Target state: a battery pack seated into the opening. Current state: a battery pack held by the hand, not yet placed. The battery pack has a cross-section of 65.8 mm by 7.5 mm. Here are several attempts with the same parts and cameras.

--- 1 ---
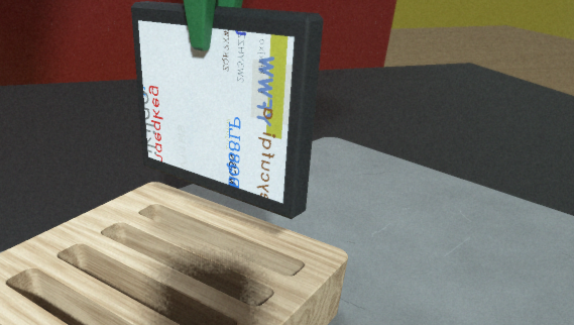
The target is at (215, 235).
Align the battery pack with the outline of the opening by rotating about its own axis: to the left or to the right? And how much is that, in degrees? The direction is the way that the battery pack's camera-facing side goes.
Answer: Right, 4.9 degrees

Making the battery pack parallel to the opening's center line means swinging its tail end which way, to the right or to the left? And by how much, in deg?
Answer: Right, 1.9 degrees

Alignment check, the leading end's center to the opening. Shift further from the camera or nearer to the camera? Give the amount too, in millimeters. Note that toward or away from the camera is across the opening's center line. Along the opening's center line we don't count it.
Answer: Further, 6.0 mm

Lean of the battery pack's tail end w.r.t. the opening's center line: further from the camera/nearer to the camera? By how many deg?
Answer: Further, 1.7 degrees

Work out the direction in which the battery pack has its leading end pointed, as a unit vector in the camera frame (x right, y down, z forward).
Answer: [0.01, 0.87, 0.50]

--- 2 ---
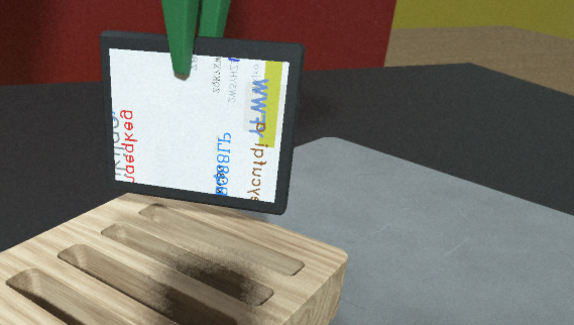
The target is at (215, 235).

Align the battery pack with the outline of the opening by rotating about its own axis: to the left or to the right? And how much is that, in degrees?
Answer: Left, 21.4 degrees

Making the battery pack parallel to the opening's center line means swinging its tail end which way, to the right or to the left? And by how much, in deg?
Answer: Left, 1.0 degrees

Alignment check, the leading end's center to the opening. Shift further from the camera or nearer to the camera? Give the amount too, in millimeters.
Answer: Nearer, 4.8 mm

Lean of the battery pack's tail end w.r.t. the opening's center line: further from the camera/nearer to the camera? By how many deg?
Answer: Further, 4.3 degrees

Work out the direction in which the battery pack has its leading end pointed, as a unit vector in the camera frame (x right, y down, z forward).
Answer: [-0.04, 0.89, 0.46]

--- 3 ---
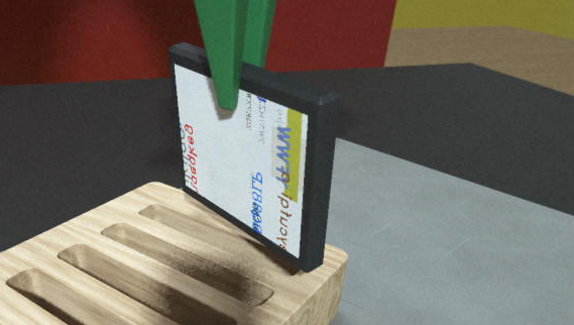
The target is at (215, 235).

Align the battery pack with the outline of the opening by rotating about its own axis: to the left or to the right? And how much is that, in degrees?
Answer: Right, 15.1 degrees

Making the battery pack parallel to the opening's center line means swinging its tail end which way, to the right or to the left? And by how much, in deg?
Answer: Right, 4.1 degrees

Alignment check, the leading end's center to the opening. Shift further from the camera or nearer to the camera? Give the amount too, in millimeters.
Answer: Further, 6.4 mm

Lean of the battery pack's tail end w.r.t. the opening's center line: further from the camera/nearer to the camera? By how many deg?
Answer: Nearer, 5.4 degrees

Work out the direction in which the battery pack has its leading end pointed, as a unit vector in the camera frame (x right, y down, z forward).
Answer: [0.06, 0.80, 0.60]

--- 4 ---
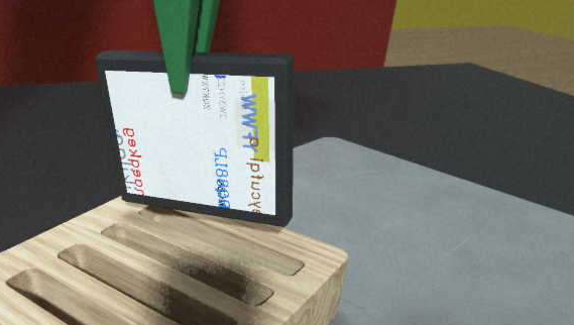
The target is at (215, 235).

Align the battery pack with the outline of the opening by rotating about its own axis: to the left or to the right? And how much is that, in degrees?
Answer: Left, 12.6 degrees

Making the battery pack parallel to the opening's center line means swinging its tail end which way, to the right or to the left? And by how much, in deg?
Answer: Right, 5.7 degrees

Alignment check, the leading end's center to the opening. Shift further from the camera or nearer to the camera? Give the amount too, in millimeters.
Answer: Nearer, 4.0 mm

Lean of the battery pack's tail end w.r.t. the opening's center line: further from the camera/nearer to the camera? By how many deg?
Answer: Nearer, 0.9 degrees

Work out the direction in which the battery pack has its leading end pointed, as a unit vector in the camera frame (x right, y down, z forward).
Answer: [0.08, 0.84, 0.54]

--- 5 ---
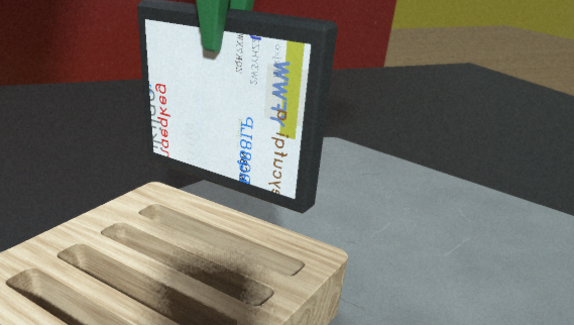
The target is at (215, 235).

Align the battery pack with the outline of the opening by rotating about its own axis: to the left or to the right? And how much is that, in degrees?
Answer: Left, 0.1 degrees

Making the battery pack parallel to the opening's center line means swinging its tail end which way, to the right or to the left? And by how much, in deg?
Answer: Right, 1.2 degrees

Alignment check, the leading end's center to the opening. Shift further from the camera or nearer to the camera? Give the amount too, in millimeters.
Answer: Nearer, 0.6 mm

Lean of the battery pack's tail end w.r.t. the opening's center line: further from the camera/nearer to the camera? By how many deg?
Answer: Nearer, 1.9 degrees

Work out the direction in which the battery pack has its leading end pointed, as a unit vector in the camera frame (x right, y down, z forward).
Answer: [0.00, 0.83, 0.55]
